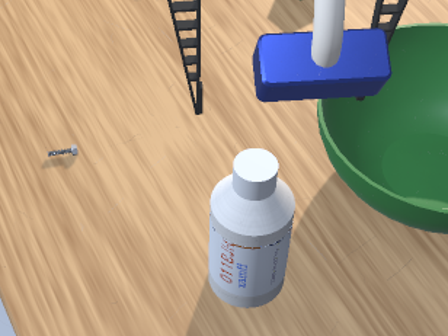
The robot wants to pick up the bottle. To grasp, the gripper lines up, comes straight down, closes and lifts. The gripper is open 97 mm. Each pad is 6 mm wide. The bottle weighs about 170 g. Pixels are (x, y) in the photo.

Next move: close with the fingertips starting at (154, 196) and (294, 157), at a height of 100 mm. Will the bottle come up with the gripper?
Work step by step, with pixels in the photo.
Way in: clear.
The fingers overlap it by 22 mm from their tips.
They meet a corner or a slope.
That's too steep for friction to hold.
Answer: No
